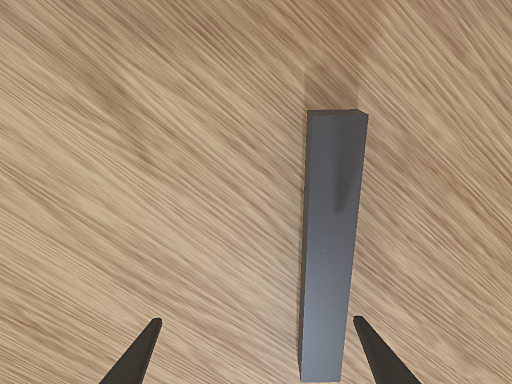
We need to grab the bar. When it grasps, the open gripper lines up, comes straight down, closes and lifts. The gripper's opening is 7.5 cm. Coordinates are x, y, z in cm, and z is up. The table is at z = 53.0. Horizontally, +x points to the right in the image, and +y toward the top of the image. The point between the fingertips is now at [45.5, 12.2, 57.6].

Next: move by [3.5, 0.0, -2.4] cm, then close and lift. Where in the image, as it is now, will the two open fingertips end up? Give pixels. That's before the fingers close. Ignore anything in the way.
[252, 283] and [415, 281]

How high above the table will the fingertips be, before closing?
2.2 cm

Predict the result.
The fingers miss it, and close on air.
